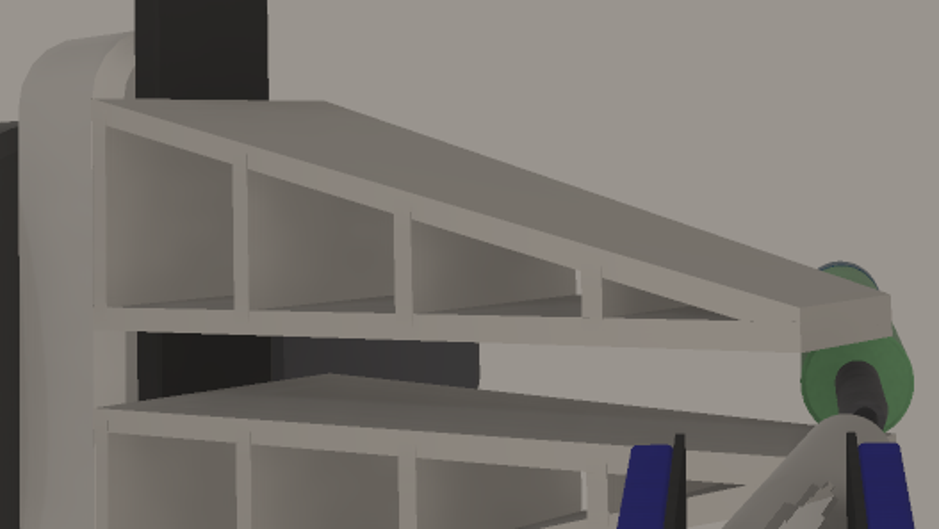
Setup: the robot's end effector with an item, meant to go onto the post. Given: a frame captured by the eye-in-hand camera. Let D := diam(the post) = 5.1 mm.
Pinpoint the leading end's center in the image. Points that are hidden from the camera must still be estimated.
(847, 461)
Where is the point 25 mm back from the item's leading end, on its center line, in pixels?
(802, 524)
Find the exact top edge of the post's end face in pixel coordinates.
(865, 399)
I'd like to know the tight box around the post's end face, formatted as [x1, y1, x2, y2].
[845, 400, 885, 440]
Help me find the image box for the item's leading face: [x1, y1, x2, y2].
[801, 413, 895, 509]
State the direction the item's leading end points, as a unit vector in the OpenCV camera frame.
[0.18, 0.05, 0.98]
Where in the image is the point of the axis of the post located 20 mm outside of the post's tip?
(873, 460)
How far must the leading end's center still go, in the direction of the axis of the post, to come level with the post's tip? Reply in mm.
Hard to tell from nearly end-on: about 0 to 18 mm. A side view would settle it.
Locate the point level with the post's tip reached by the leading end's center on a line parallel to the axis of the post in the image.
(844, 439)
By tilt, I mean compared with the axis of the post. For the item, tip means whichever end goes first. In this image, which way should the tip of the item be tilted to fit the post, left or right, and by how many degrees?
Left, 9.4 degrees
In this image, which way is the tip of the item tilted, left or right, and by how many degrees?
Right, 9.4 degrees
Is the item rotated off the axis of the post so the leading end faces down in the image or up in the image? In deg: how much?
down, 0.1°
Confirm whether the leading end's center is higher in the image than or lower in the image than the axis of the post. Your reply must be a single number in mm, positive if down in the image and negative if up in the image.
1.8
